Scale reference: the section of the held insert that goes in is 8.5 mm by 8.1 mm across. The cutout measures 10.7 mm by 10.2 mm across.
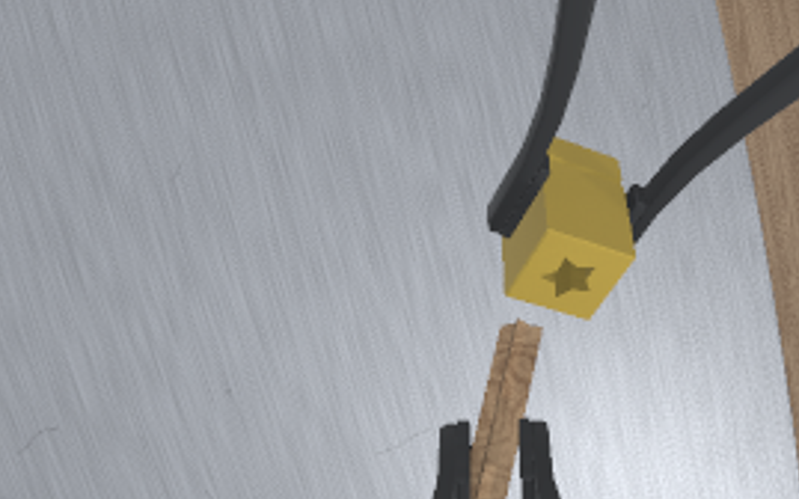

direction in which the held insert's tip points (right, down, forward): [0.21, -0.89, 0.40]
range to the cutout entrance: 18.8 cm
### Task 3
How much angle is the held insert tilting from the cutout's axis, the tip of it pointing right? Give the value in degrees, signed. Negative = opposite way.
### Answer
14
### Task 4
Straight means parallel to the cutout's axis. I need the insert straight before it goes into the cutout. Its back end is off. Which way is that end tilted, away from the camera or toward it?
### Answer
Away from the camera.
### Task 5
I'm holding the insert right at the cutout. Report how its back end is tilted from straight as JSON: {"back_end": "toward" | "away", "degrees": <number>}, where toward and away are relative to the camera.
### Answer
{"back_end": "away", "degrees": 11}
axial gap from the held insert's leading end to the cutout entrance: 1.8 mm
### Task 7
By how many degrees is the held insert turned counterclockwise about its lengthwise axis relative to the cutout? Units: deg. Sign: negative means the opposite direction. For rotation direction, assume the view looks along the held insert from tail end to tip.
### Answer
1
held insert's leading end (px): [523, 328]
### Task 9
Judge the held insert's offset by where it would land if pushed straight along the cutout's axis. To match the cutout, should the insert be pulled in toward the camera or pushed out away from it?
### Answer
Pulled in
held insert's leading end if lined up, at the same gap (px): [570, 285]
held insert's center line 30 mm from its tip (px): [492, 468]
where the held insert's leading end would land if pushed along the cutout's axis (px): [523, 321]
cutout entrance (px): [569, 278]
